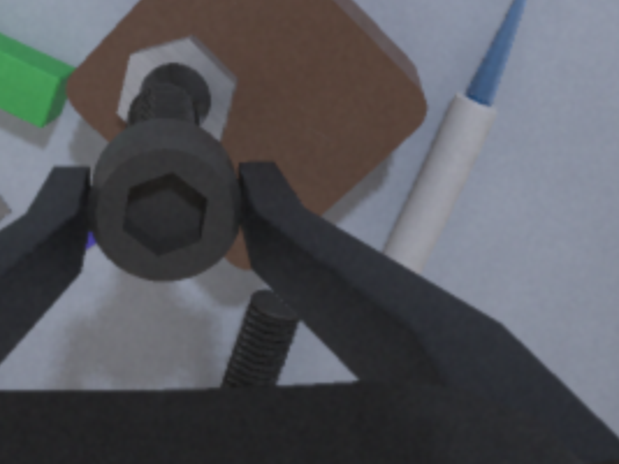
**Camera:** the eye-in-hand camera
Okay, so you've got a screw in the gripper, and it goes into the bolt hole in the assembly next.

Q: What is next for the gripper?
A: Swing the screw's rear end 13 degrees to the left, pivoting on its leading end. Shift the screw 2.1 mm to the right and 3.7 mm toward the top of the picture. Then push it straight in.
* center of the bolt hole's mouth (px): [174, 99]
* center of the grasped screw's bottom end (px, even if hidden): [162, 115]
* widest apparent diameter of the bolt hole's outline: 74 px
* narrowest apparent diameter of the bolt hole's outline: 70 px
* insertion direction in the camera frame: [0.22, -0.23, 0.95]
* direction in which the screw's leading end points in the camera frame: [-0.01, -0.25, 0.97]
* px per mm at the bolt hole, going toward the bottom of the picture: 3.4
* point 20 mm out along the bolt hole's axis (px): [158, 115]
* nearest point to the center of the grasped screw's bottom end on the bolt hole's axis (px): [170, 103]
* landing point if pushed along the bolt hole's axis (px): [167, 111]
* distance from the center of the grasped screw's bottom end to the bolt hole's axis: 4.2 mm
